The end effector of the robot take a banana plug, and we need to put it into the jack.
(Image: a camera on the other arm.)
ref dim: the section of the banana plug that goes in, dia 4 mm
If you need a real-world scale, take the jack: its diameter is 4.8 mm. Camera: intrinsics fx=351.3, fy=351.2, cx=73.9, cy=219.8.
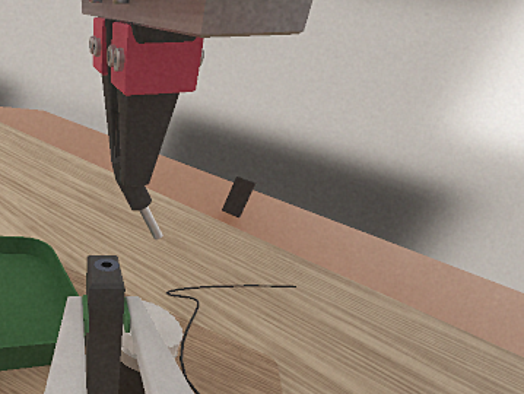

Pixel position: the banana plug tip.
(158, 237)
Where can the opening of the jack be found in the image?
(106, 264)
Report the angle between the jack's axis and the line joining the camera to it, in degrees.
60°
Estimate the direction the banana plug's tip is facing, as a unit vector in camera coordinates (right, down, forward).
[0.49, 0.77, 0.41]
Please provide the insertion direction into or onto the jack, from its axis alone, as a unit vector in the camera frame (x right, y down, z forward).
[0.00, 0.92, 0.39]
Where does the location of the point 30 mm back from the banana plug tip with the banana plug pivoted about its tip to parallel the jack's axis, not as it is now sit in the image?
(165, 168)
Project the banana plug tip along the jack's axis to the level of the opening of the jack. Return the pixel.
(156, 259)
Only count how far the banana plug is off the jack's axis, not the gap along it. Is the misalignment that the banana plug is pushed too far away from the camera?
Yes
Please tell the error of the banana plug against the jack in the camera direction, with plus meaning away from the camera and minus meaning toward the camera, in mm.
+9 mm
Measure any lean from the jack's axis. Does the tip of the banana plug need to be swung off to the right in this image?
No.
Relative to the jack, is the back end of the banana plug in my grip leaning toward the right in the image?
No
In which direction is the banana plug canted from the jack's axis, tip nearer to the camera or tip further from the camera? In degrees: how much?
Further, 11°
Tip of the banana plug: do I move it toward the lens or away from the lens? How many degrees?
Toward the lens, 11°
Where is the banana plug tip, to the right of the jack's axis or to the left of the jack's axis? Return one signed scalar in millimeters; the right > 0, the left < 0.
+21
